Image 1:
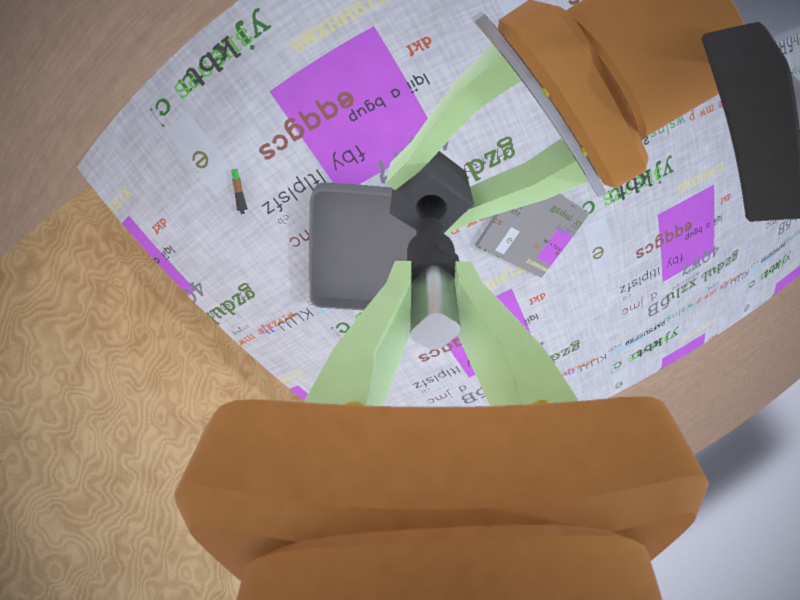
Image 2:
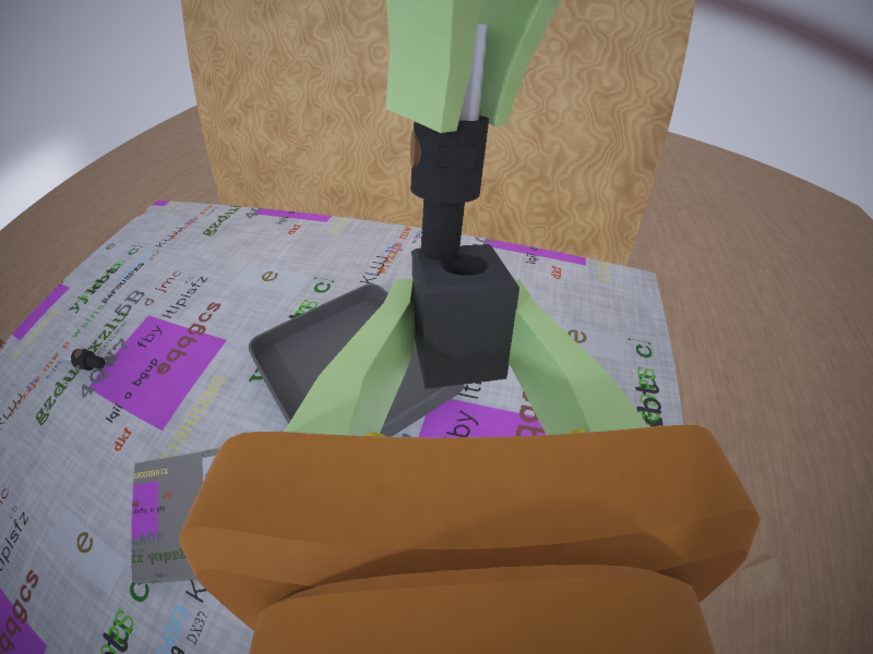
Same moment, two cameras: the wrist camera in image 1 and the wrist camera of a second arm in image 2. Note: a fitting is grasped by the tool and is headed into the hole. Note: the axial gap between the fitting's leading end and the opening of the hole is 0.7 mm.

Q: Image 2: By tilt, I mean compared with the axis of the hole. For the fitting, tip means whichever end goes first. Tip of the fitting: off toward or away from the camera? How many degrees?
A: Away, 4°
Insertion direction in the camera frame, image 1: [0.03, -0.69, 0.72]
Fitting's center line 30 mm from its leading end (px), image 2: (447, 165)
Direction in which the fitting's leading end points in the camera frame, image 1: [0.03, -0.62, 0.78]
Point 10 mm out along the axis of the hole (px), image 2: (465, 235)
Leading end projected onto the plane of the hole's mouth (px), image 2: (440, 253)
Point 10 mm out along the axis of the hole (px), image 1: (431, 219)
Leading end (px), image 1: (429, 228)
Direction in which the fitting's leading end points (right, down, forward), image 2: [-0.08, 0.79, 0.61]
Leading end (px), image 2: (440, 251)
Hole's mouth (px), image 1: (431, 208)
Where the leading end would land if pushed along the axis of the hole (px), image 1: (429, 227)
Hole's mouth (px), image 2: (464, 264)

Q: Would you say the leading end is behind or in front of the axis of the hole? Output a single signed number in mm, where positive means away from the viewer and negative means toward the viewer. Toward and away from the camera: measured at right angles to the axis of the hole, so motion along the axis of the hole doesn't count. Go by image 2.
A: 7.6

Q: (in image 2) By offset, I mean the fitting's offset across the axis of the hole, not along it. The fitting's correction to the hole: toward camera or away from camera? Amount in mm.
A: Toward camera, 7.6 mm.

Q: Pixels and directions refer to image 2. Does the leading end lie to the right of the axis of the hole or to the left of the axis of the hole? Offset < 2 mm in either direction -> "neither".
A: Left

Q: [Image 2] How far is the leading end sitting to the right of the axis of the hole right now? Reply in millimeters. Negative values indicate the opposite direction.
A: -8.1
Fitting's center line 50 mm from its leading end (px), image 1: (433, 290)

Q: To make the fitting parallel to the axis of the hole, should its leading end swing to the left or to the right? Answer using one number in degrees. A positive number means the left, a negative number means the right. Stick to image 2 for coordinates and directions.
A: -4

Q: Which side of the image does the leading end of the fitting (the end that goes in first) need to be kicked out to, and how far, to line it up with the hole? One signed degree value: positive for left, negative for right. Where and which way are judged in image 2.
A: -4°
